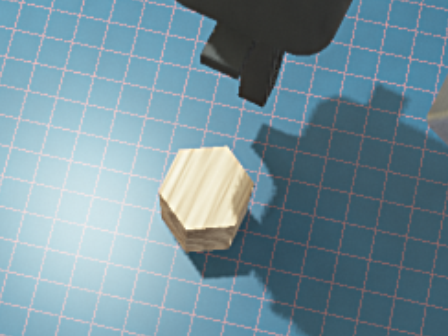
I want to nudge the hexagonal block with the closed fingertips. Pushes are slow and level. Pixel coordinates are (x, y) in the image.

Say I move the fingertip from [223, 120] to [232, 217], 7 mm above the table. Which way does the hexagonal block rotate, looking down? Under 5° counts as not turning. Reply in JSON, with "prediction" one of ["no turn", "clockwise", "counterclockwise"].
{"prediction": "clockwise"}
